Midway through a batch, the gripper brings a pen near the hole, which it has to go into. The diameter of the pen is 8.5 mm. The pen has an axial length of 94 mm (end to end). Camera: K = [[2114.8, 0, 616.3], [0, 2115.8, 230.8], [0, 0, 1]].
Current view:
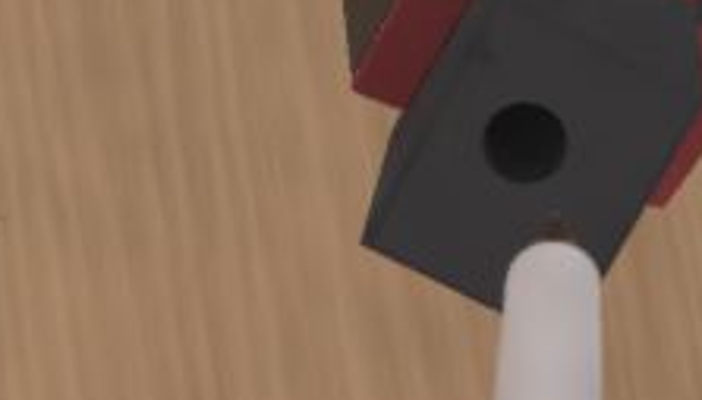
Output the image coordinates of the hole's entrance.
(524, 143)
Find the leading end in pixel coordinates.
(556, 214)
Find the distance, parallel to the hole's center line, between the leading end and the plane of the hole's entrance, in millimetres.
27 mm
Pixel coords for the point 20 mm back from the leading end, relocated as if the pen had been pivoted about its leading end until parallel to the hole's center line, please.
(552, 292)
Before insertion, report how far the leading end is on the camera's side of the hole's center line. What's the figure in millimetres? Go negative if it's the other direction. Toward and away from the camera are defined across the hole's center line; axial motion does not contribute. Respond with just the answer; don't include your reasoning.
2
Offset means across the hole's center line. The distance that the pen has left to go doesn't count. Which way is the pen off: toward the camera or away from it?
Toward the camera, 2 mm.
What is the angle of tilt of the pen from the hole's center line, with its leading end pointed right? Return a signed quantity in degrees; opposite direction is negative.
0
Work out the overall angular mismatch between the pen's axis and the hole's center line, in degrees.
0
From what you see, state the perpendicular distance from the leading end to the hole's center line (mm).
4
